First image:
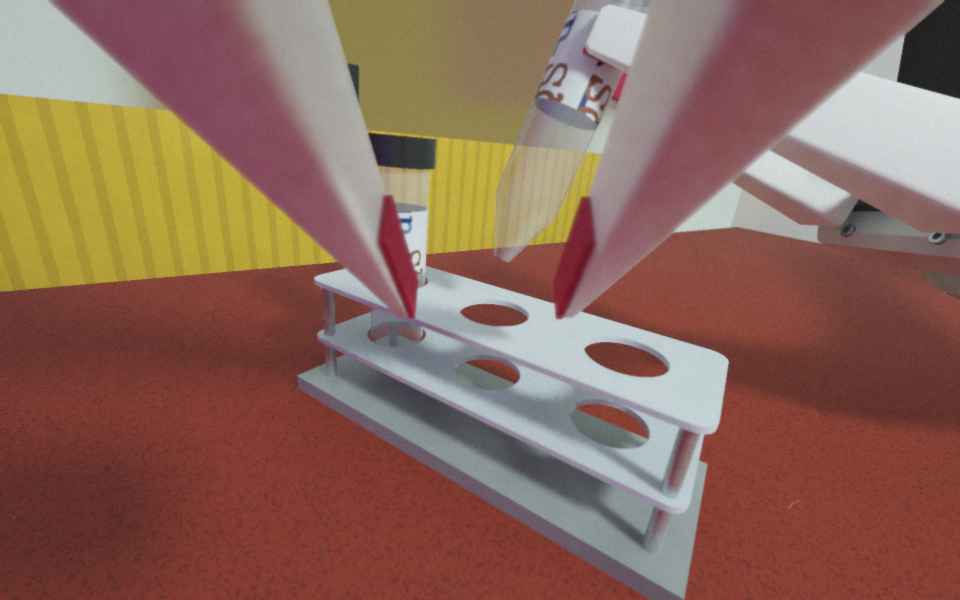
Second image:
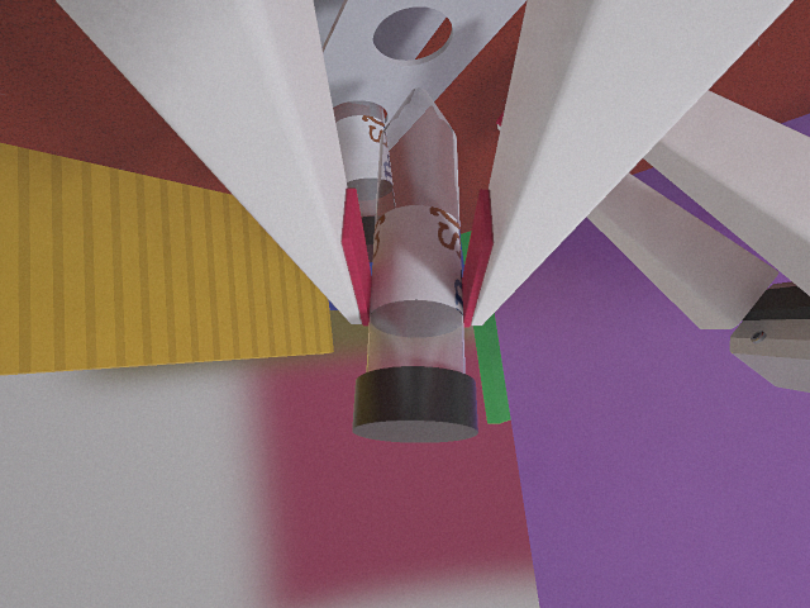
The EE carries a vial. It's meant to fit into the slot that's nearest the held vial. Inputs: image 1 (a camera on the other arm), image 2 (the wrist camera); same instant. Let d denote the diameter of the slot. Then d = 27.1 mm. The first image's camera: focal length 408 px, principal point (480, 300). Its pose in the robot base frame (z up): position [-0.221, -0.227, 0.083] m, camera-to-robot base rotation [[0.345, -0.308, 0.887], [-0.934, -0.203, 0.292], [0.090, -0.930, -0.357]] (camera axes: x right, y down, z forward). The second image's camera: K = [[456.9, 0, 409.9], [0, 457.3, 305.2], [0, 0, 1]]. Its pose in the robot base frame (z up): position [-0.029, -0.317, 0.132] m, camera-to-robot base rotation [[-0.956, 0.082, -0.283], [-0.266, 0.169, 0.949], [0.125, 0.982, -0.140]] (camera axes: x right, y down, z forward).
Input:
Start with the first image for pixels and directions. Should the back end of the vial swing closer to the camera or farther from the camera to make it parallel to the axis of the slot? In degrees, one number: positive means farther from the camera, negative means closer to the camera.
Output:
-8
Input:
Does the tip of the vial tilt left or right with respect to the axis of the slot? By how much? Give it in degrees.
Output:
left, 17°
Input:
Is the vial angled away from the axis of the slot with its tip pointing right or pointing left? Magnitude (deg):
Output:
left, 17°
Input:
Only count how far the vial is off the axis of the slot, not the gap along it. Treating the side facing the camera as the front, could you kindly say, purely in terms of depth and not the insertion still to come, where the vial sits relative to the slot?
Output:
Behind it
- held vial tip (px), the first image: (501, 259)
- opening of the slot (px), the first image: (494, 311)
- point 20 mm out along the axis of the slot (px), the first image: (499, 261)
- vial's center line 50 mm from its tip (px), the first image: (560, 125)
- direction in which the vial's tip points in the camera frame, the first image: [-0.39, 0.89, 0.22]
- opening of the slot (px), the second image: (412, 38)
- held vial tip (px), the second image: (418, 95)
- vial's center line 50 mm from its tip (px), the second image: (417, 221)
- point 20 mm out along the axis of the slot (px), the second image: (420, 93)
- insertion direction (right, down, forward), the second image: [-0.13, -0.98, 0.14]
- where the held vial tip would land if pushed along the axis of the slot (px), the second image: (410, 37)
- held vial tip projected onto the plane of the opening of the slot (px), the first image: (495, 311)
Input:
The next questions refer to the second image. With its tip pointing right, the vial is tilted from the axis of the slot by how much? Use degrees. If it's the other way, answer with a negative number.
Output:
6
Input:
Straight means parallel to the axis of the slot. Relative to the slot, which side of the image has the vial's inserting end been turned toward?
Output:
Right
